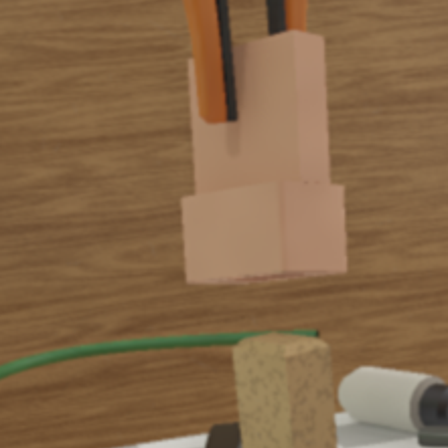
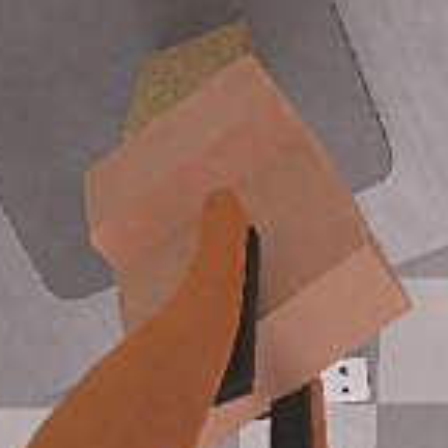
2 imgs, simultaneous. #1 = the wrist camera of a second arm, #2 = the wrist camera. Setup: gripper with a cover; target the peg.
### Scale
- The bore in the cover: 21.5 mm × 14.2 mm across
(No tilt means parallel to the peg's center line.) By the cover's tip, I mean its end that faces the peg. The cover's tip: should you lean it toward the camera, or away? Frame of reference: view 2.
away

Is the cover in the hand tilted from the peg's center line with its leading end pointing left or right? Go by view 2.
Left

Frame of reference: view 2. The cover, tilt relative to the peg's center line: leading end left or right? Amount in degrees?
11° left

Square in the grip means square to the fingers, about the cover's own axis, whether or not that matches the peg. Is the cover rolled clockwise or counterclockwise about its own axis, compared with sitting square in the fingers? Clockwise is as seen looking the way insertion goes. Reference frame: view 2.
Counterclockwise

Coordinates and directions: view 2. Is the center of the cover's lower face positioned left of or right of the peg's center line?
Right

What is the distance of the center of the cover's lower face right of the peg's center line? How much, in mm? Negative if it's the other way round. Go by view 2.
2.7

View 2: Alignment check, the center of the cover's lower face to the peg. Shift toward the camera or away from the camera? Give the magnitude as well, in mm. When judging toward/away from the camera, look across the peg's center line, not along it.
1.6 mm away

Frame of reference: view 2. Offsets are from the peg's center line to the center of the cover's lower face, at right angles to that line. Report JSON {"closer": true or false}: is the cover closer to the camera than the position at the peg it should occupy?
{"closer": true}

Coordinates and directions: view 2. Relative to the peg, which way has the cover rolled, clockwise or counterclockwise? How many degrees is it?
13° counterclockwise

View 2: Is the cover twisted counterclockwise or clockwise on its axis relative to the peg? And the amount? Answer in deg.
13° counterclockwise
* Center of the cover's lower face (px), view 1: (266, 277)
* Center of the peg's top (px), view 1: (279, 338)
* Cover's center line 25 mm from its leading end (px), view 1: (260, 166)
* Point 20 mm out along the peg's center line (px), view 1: (271, 251)
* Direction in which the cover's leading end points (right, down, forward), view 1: [0.06, 0.99, 0.15]
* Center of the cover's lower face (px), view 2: (211, 170)
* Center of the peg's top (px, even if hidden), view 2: (196, 148)
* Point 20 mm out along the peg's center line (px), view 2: (189, 193)
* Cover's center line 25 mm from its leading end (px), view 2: (238, 250)
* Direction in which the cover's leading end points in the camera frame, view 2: [-0.24, -0.48, 0.84]
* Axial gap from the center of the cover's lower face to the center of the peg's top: 13.9 mm
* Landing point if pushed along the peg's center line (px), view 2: (215, 141)
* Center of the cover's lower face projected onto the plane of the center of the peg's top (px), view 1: (271, 337)
